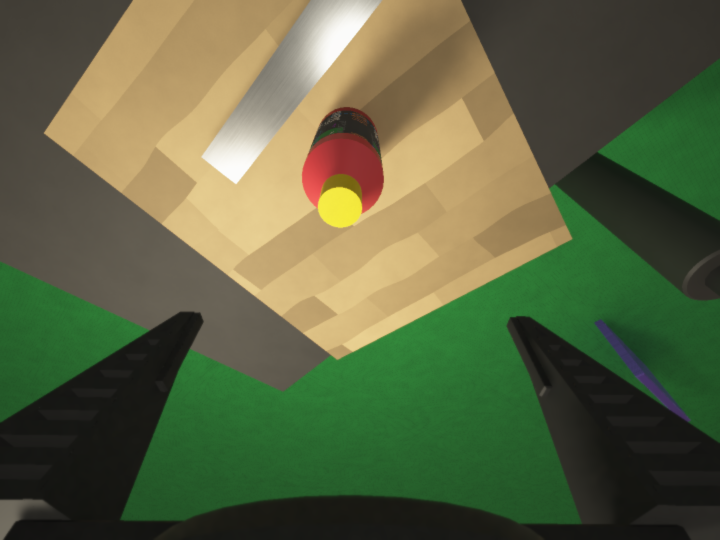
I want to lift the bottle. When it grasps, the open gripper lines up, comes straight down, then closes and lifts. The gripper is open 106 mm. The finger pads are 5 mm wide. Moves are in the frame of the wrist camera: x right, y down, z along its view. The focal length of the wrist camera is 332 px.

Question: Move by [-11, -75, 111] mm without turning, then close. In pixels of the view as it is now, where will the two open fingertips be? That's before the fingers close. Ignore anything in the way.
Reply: [263, 182] and [418, 185]

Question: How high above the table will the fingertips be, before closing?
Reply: 126 mm

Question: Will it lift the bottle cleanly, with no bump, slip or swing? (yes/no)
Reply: yes

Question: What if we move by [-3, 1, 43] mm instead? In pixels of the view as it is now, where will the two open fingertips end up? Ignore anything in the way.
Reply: [240, 306] and [462, 310]

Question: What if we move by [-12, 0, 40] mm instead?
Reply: [216, 304] and [444, 307]

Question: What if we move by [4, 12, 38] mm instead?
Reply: [251, 330] and [480, 333]

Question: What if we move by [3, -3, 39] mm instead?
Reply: [249, 298] and [477, 301]

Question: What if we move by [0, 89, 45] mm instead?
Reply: [246, 489] and [466, 491]

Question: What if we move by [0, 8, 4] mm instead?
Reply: [208, 337] and [502, 341]

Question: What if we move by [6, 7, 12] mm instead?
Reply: [233, 329] and [508, 333]

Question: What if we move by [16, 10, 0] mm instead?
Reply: [249, 344] and [554, 348]
